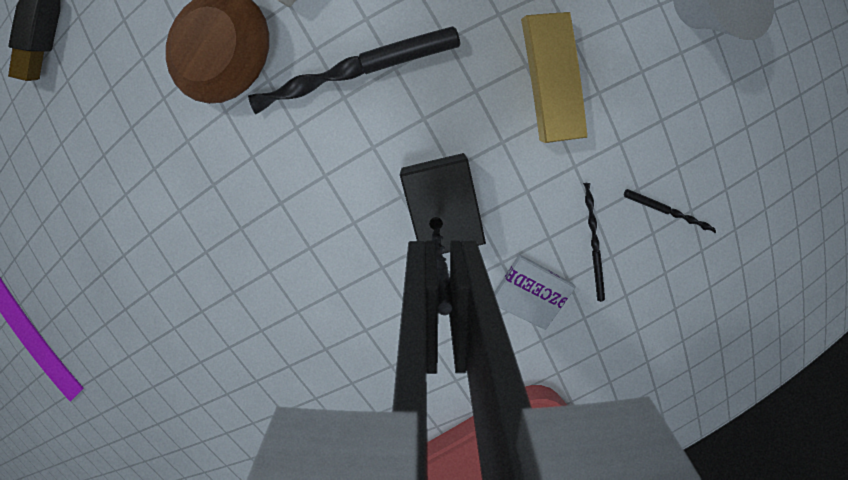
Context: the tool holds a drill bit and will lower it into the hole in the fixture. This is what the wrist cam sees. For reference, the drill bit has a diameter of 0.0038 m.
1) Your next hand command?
It's lined up and straight, so push it straight in.
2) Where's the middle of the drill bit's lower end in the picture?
[437, 232]
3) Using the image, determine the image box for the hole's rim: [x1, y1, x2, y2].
[429, 217, 442, 230]
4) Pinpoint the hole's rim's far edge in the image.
[436, 230]
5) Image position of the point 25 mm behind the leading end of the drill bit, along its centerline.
[439, 260]
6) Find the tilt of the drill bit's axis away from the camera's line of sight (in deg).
18.0
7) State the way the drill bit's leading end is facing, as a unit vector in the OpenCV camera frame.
[0.00, -0.32, 0.95]
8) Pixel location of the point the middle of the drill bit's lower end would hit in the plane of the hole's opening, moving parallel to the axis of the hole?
[436, 222]
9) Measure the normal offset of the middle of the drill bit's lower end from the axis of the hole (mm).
0
